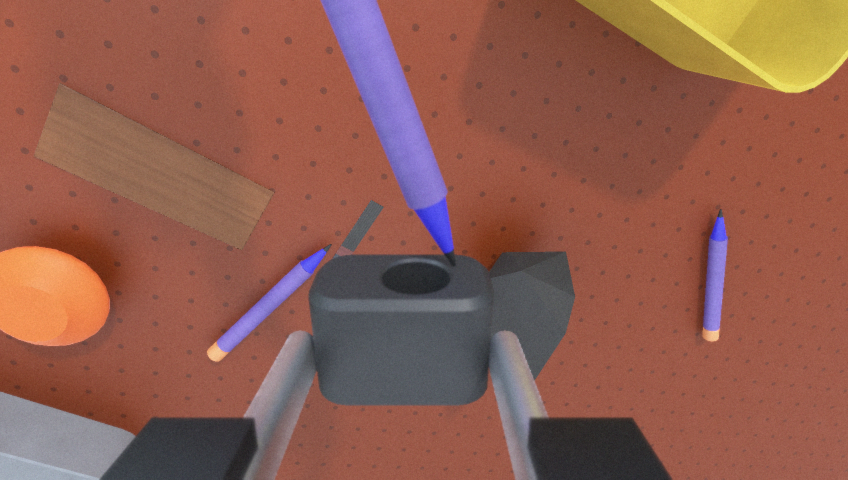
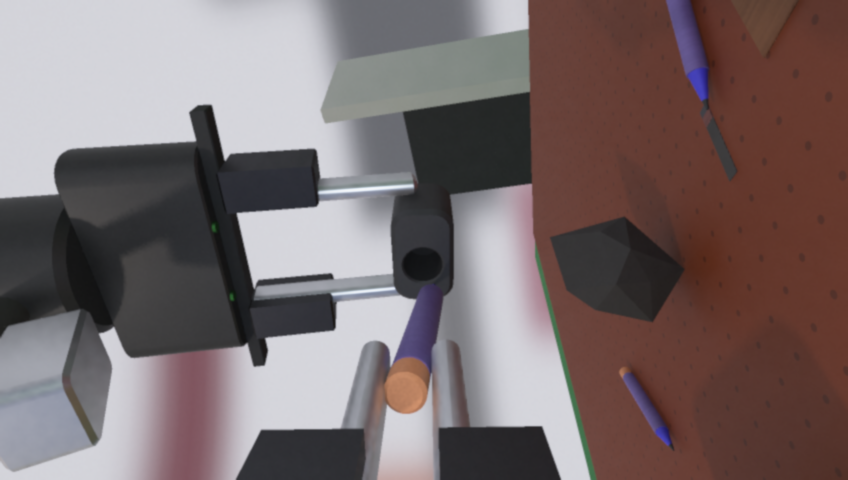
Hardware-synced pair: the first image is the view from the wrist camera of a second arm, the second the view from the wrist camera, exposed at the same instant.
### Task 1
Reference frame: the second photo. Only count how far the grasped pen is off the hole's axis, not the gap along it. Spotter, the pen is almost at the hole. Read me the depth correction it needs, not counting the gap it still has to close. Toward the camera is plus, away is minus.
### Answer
+9.7 mm

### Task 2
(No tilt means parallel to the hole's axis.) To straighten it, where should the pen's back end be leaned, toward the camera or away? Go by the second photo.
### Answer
It should be leaned away from the camera.

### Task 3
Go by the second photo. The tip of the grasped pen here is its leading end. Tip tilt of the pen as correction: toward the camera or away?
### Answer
As correction, the tip should be tilted 20° toward the camera.

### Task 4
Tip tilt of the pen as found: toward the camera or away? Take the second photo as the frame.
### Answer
As found, the tip is tilted 20° away from the camera.

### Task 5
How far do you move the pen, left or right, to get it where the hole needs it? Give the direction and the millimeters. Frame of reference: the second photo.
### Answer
4.7 mm left

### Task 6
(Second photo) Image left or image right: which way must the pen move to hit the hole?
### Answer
Image left

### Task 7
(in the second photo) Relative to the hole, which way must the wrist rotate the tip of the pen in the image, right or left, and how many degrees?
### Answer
Left, 4 degrees

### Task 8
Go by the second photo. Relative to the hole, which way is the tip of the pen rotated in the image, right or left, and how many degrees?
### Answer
Right, 4 degrees
